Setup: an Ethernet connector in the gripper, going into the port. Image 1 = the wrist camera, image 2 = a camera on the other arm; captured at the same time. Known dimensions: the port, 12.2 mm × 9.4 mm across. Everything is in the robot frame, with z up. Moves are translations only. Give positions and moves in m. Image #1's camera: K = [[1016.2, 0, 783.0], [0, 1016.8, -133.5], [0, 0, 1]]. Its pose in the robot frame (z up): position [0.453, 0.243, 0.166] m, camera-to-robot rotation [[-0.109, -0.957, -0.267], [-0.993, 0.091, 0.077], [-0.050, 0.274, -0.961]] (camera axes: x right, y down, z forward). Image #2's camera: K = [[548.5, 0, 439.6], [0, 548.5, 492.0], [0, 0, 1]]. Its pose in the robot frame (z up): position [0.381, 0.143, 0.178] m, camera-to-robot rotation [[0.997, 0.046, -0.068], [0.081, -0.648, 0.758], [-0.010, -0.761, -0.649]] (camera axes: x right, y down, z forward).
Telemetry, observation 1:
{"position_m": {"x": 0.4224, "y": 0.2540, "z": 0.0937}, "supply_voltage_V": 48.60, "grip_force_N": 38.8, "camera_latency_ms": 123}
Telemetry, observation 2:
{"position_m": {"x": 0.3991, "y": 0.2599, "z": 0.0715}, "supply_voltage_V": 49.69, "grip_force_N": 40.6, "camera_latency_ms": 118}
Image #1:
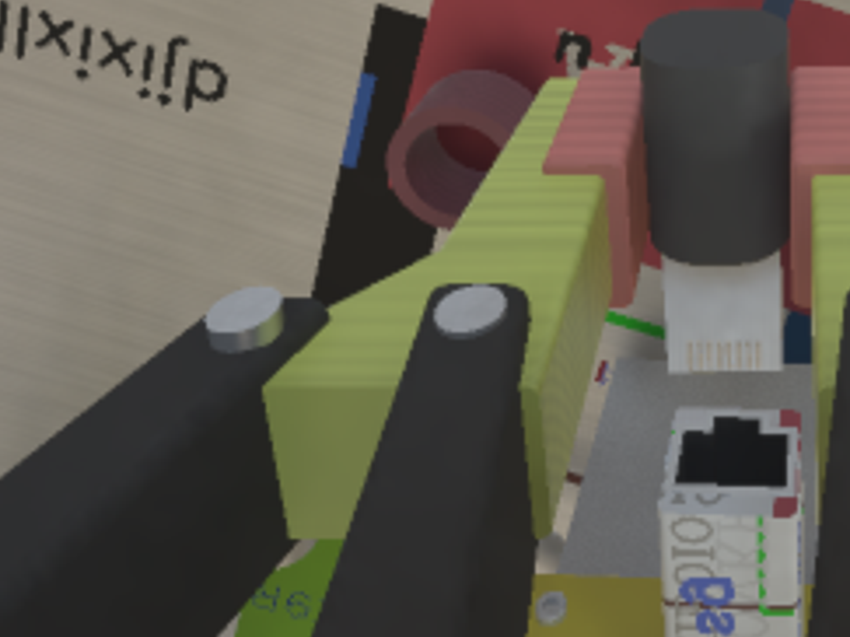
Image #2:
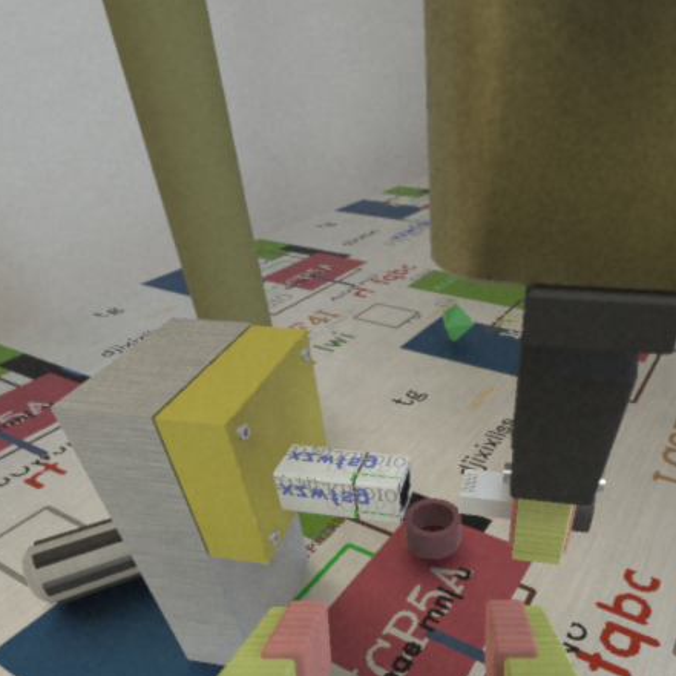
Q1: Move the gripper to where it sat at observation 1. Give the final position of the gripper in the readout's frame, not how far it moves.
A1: {"x": 0.4224, "y": 0.2540, "z": 0.0937}
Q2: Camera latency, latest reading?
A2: 118 ms
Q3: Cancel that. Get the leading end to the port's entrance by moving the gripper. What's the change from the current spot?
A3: {"x": -0.0164, "y": 0.0016, "z": -0.0021}
